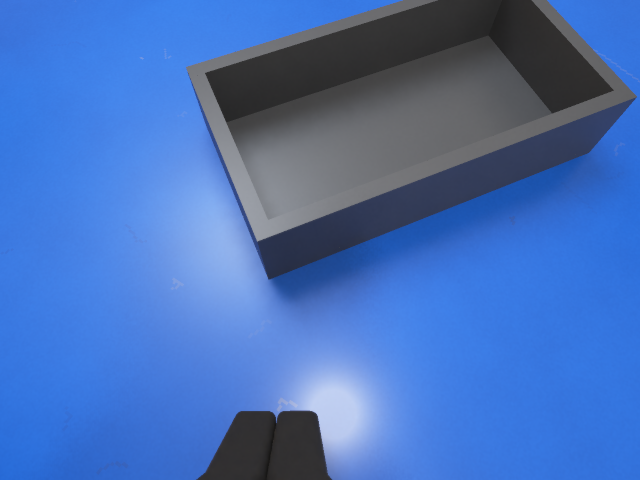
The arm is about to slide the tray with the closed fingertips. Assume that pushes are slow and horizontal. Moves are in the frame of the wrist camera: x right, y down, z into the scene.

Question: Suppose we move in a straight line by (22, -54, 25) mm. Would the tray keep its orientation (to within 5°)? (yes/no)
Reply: no

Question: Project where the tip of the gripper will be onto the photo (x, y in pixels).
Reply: (367, 196)

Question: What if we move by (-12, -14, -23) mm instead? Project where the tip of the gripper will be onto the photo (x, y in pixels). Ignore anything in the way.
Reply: (194, 407)
